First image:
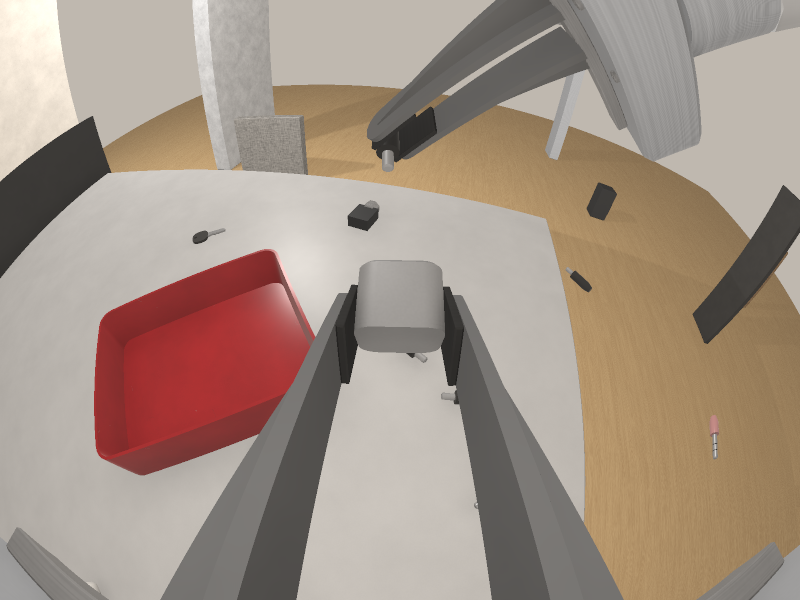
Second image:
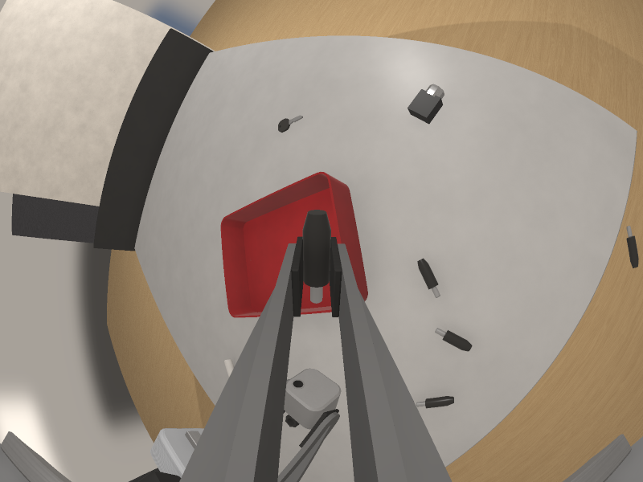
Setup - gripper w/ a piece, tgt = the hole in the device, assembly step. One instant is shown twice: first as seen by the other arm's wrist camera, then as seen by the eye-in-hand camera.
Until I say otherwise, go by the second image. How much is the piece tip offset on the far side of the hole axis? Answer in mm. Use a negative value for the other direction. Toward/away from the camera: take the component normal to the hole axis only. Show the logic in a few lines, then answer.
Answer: The second image: tip at (316, 300), hole at (298, 384)
The first image: tip at (387, 169), hole at (378, 271)
Let g be the gap along the axis, d the offset away from the second image's camera, and s the offset to the right in the second image
s ≈ 3.2 mm
In the second image it looks 37.8 mm out along the axis: 0.62 g + 0.78 d - 0.01 s = 37.8
In the first image it looks 46.9 mm out along the axis: 0.86 g - 0.43 d - 0.29 s = 46.9
Solving: g = 57.2 mm, d = 3.1 mm
Answer: 3.1
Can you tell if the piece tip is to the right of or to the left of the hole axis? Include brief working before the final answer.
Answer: Tip at (316, 300), hole at (298, 384)
Gap along the axis ≈ 57.2 mm
Pushed straight in, it lands at (304, 381)
Its miss has a component of 5.6 px right
Scale that way ≈ 1.75 px/mm
Offset = 5.6 / 1.75 = 3.2 mm
Answer: Right
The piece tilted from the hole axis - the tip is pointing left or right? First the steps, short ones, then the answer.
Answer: Tip at (316, 300)
30 mm back along its center line: (316, 239)
If it were straight, that would be at (325, 238)
The difference has a component of 8.5 px left
At about 2.5 px/mm, that's 8.5 / 2.5 = 3.4 mm
Its back end leans asin(3.4 / 30) = 7° that way, so its tip points right
Answer: Right
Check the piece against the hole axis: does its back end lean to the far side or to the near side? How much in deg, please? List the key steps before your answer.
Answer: If it were straight, the piece would be seen about 58° from end-on
It's seen about 54° from end-on
Its back end leans 58 - 54 = 4° to the near side, so its tip points to the far side
Answer: 4 degrees to the near side
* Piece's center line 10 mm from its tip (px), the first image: (387, 154)
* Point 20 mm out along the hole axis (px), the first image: (381, 225)
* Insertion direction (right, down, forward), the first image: [-0.02, 0.90, -0.44]
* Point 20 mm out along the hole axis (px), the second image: (301, 361)
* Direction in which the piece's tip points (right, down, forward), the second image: [-0.02, 0.92, 0.39]
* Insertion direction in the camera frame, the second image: [-0.13, 0.94, 0.32]
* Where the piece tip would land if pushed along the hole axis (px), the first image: (381, 277)
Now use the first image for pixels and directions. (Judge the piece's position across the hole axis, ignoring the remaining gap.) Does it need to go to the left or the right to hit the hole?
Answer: left
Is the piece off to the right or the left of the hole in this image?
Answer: The right
